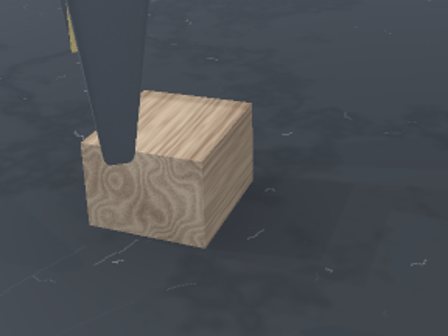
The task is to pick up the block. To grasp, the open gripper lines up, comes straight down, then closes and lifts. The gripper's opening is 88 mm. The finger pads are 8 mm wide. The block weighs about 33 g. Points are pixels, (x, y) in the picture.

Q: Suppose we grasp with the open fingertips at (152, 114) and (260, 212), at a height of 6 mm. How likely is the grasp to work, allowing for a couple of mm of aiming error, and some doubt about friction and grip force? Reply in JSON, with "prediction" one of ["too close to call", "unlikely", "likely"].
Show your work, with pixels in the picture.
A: Way in: clear.
The fingers overlap it by 24 mm from their tips.
They meet a corner or a slope.
That's too steep for friction to hold.
Answer: {"prediction": "unlikely"}
